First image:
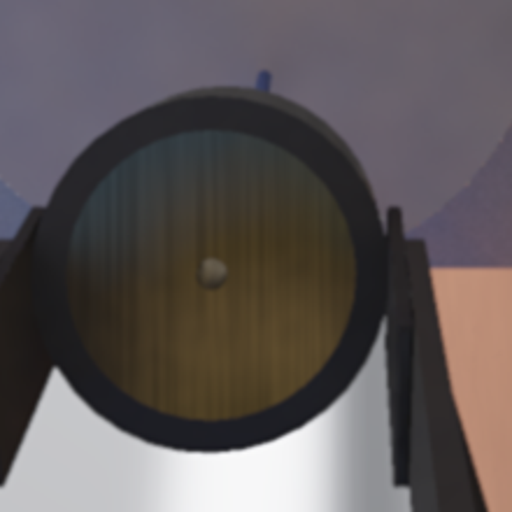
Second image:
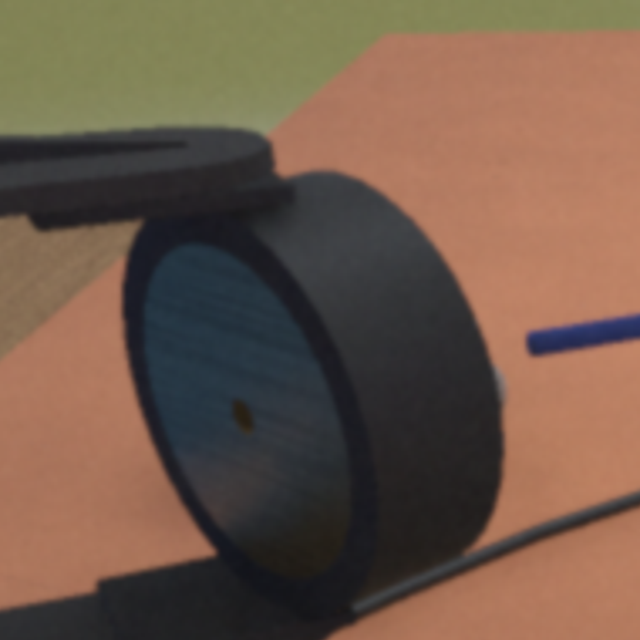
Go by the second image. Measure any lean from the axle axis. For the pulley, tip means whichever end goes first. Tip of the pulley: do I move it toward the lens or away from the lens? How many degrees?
Toward the lens, 19.2°
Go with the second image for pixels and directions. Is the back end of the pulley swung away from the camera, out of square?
No
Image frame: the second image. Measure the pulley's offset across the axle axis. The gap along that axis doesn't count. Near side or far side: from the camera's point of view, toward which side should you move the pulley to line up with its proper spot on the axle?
Far side
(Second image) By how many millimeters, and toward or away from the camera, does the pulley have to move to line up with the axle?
1.9 mm away from the camera.
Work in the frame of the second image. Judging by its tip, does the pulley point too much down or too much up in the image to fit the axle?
up
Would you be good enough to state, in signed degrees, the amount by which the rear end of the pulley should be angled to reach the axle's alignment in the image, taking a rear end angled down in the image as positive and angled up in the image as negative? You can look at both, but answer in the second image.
-7.7°
